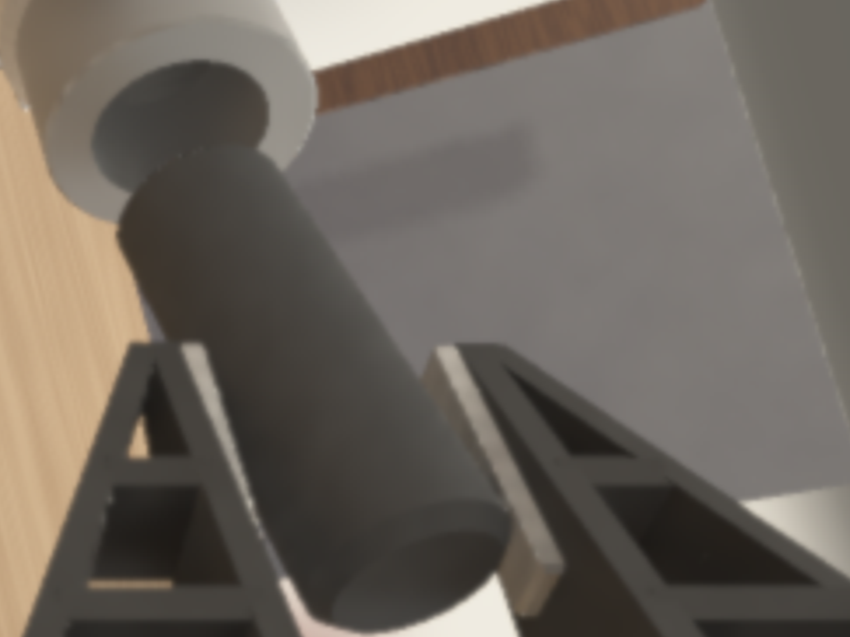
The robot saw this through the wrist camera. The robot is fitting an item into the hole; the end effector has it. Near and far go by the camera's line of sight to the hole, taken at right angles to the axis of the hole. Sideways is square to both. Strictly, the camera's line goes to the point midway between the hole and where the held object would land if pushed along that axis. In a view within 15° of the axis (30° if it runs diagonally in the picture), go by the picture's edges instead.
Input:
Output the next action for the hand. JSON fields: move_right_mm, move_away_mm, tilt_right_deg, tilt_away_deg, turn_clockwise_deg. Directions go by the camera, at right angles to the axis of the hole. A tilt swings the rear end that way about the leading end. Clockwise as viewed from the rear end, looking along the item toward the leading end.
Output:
{"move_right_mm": 1.1, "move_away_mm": -1.9, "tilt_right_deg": -7, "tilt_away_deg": -3, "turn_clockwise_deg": 0}
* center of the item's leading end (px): [193, 201]
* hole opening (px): [180, 131]
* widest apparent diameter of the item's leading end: 143 px
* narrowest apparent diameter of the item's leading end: 90 px
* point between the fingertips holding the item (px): [308, 367]
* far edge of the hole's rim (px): [202, 189]
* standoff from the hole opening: 6.7 mm
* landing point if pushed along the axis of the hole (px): [173, 150]
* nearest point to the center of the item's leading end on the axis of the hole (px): [200, 182]
